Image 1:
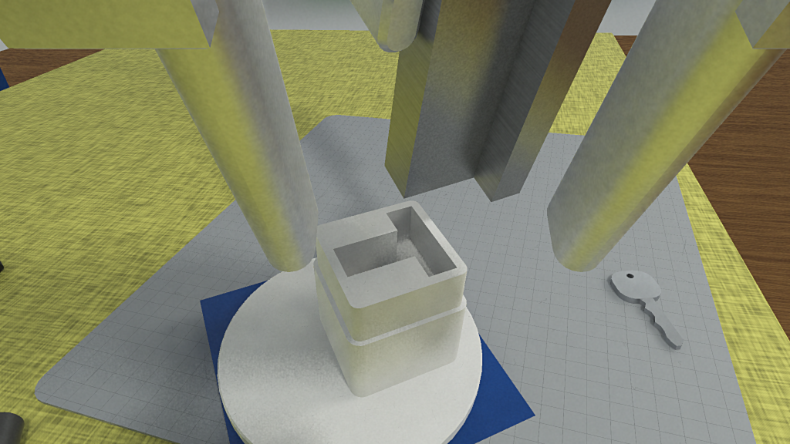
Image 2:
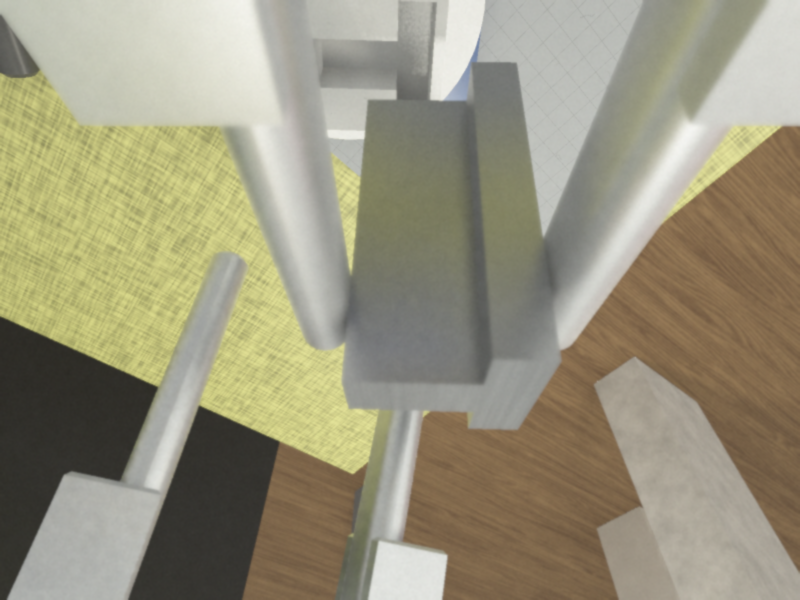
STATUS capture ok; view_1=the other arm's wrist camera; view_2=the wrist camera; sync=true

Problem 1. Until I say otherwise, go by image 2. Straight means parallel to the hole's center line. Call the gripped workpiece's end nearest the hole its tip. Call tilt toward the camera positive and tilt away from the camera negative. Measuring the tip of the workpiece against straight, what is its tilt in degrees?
+13°
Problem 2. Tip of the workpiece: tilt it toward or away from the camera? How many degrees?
Away, 13°
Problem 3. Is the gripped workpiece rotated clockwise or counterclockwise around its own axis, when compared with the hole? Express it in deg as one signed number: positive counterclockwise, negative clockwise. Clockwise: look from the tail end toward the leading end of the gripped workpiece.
2
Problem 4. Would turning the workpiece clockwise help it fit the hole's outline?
Yes.
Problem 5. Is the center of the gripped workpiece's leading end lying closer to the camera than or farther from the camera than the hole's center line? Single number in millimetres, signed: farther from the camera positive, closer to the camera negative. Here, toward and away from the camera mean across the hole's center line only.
3
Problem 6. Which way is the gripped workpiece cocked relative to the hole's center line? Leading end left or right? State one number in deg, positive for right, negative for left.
1
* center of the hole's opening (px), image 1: [388, 248]
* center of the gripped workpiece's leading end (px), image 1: [443, 167]
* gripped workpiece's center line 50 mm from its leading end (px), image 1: [476, 48]
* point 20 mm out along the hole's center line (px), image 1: [388, 210]
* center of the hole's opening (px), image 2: [373, 65]
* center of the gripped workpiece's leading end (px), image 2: [436, 123]
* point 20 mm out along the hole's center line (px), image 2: [370, 90]
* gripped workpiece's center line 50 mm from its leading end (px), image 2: [438, 258]
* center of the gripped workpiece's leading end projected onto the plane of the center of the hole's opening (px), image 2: [432, 75]
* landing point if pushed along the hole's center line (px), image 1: [436, 238]
